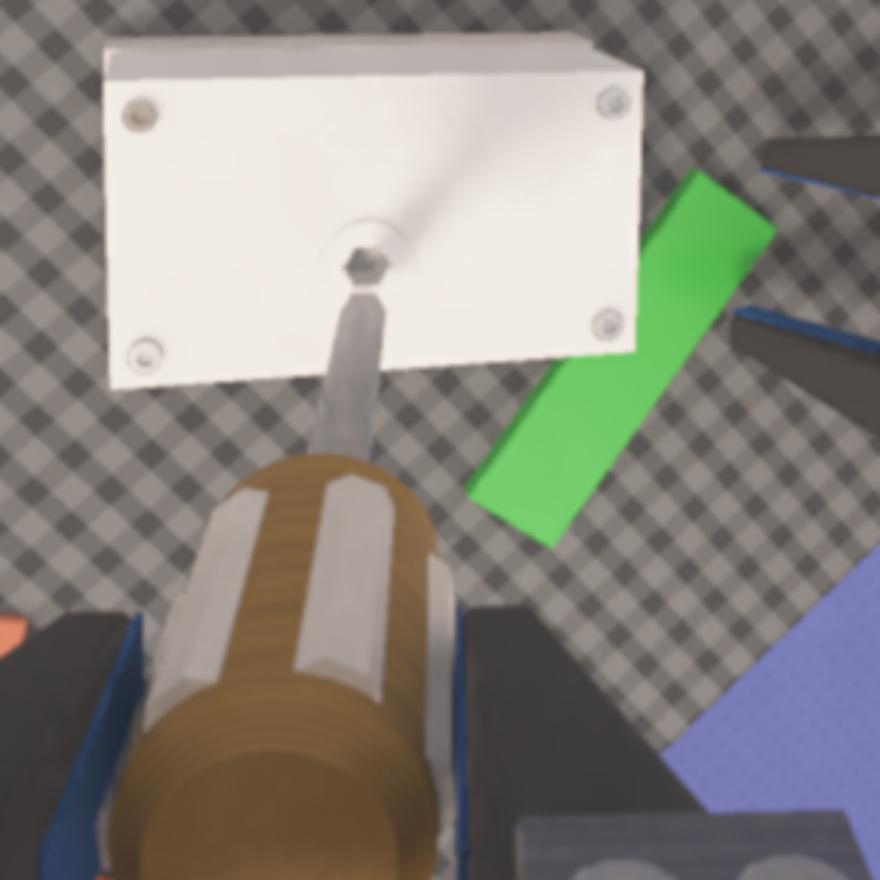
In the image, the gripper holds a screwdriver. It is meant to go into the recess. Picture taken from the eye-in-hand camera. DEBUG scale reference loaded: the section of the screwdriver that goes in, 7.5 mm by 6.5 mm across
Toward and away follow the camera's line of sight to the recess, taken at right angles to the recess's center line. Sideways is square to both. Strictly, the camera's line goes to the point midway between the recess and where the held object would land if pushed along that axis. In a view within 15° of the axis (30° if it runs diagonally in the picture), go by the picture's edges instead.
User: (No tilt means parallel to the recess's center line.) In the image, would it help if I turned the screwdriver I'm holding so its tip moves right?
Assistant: No
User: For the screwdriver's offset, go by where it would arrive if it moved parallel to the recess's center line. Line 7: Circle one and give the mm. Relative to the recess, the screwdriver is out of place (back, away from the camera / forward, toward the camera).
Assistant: Back, away from the camera, 1.3 mm
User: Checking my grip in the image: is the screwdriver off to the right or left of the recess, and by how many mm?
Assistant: Left, 3.6 mm
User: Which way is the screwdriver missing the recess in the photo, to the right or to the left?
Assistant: It's missing it to the left.
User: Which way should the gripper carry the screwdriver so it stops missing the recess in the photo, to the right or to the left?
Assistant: It should carry it to the right.
